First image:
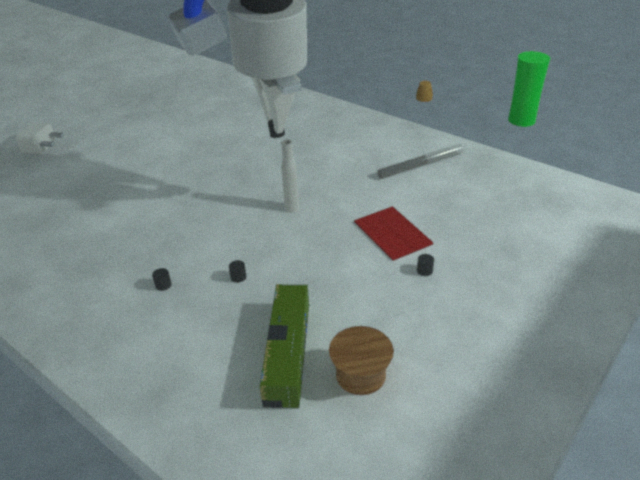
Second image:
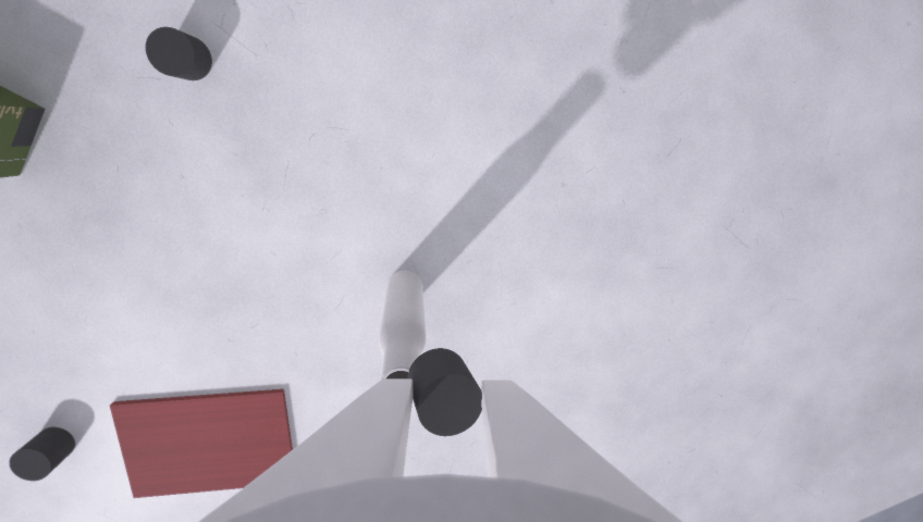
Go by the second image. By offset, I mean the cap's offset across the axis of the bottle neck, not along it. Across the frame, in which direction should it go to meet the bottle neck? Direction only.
left

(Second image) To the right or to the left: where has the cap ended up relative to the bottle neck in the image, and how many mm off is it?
To the right, 9.1 mm

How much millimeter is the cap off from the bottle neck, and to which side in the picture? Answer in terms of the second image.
9.1 mm to the right

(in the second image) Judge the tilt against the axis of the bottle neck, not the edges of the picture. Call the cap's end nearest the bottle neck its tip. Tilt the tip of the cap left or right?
Right

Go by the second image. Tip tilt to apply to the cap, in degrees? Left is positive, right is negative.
-8.9°

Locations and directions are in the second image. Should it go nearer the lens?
No

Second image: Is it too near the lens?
Yes

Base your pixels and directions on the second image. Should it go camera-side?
No.

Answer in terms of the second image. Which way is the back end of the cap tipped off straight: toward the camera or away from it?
The back end is tipped toward the camera.

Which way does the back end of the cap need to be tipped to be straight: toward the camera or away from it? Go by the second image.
The back end needs to be tipped away from the camera.

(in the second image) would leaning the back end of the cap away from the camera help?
yes
